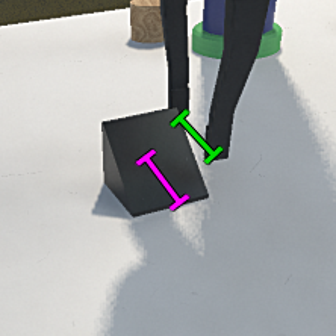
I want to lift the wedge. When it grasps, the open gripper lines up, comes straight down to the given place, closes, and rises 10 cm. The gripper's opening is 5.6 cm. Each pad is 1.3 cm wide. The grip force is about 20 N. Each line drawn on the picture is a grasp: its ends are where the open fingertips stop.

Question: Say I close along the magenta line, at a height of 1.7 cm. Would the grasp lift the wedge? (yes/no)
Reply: no
